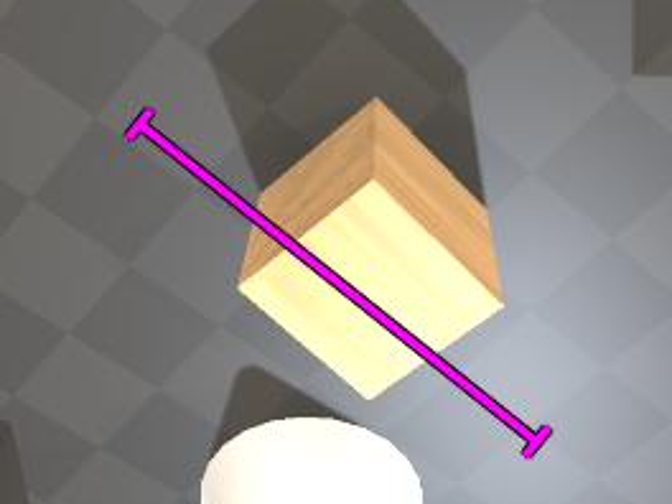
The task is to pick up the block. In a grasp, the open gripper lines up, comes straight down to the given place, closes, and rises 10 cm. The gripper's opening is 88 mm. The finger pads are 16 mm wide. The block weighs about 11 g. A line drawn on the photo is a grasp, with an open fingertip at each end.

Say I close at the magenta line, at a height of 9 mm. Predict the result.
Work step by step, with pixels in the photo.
Open fingertips: (139, 123) and (536, 441)
Way in: clear.
The fingers overlap it by 19 mm from their tips.
Width at the pads: 26 mm
Once gripped, the pads press on it head-on.
Weight: about 11 g
Center of mass: (372, 245), 10 mm horizontally from the middle of where it's gripped
The pads can hold that.
Answer: It's held firmly, and lifts cleanly.
